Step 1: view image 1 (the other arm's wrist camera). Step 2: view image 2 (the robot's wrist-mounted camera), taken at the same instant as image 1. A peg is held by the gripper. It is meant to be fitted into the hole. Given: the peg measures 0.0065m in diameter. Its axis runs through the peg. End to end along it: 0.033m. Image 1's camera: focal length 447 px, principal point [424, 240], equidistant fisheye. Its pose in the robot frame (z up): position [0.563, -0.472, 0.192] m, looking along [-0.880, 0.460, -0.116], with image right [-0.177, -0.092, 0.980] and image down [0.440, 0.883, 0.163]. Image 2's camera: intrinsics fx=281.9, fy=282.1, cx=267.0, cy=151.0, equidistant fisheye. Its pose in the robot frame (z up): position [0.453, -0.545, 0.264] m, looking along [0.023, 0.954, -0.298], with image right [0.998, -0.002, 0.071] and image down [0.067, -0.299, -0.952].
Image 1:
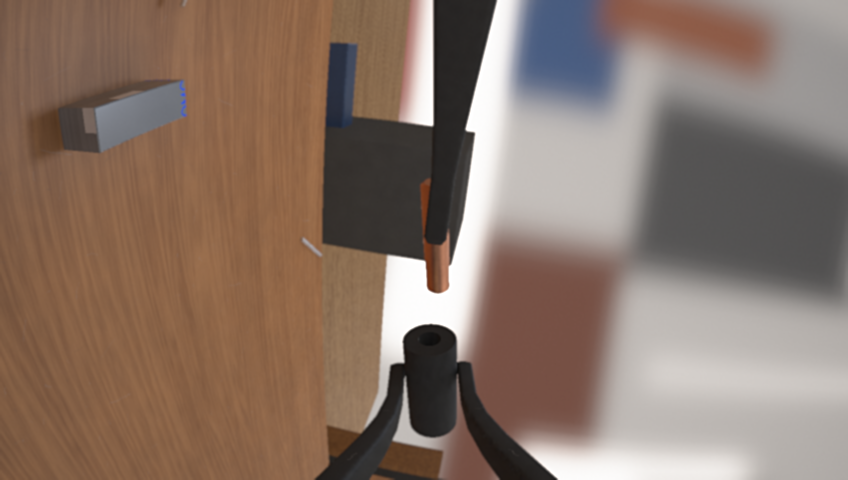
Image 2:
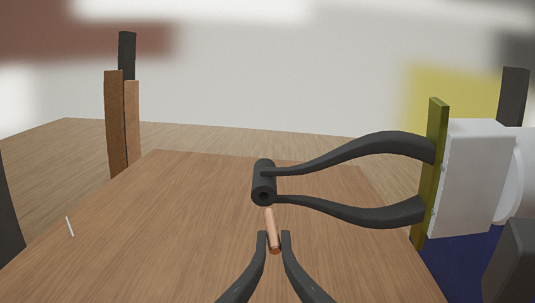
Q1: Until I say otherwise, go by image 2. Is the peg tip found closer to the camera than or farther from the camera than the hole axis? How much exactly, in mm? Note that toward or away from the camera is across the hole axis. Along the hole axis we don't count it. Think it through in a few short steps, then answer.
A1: Image 2: tip at [268, 211], hole at [263, 196]
Image 1: tip at [438, 288], hole at [429, 338]
Let g be the gap along the axis, d the offset away from image 2's camera, and s the offset to the right in image 2
s ≈ 3.0 mm
In image 2 it looks 8.6 mm out along the axis: 0.56 g + 0.83 d - 0.01 s = 8.6
In image 1 it looks 13.7 mm out along the axis: 0.78 g + 0.09 d - 0.62 s = 13.7
Solving: g = 20.3 mm, d = -3.3 mm
Answer: Closer, 3.3 mm
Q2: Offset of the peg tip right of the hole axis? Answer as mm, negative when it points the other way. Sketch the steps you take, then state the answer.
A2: Tip at [268, 211], hole at [263, 196]
Gap along the axis ≈ 20.4 mm
Pushed straight in, it lands at [268, 192]
Its miss has a component of 4.7 px right
Scale that way ≈ 1.57 px/mm
Offset = 4.7 / 1.57 = 3.0 mm
Answer: +3.0
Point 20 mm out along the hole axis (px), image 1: [427, 284]
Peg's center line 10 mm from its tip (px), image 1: [436, 259]
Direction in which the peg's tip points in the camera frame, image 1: [0.05, 0.84, 0.53]
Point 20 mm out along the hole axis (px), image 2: [263, 215]
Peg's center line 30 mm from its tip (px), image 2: [274, 248]
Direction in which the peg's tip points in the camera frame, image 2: [-0.10, -0.42, 0.90]
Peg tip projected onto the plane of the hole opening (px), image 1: [439, 345]
